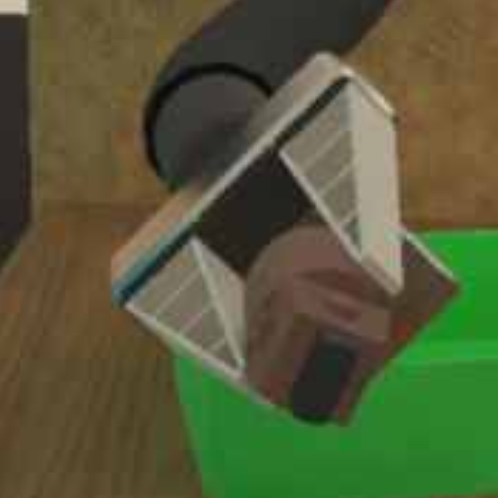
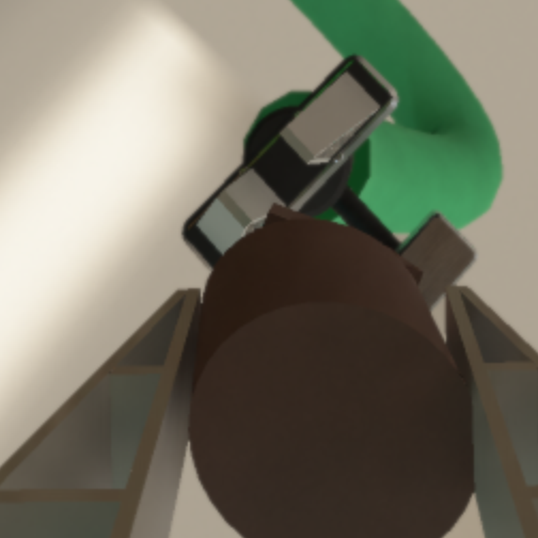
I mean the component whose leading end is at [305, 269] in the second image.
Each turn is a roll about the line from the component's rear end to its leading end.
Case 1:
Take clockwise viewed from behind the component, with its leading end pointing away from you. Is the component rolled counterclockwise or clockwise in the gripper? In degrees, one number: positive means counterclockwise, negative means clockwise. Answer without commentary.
-23
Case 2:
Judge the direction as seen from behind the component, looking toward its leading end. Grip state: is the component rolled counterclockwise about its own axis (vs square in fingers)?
no
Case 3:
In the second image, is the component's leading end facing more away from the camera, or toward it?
away
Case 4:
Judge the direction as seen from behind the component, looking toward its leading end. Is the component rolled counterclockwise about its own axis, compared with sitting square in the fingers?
no
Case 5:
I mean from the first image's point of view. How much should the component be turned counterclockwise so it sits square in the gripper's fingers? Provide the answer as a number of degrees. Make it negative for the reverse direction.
-23
